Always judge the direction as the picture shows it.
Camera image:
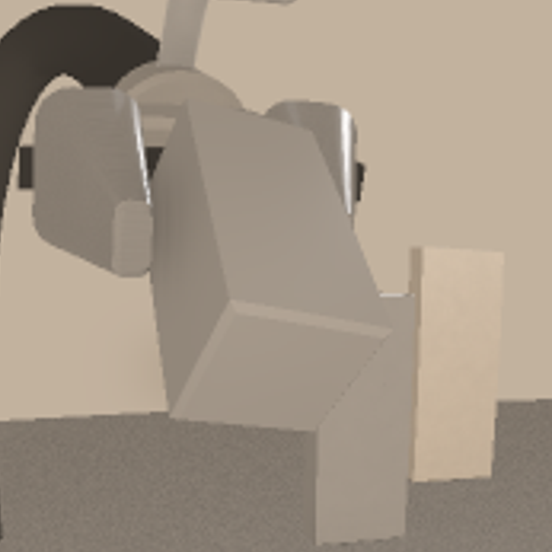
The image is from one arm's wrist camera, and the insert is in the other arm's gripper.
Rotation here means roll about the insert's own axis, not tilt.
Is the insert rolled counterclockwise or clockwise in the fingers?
Clockwise
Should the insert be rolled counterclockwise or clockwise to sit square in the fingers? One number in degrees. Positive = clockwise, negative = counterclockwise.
-13
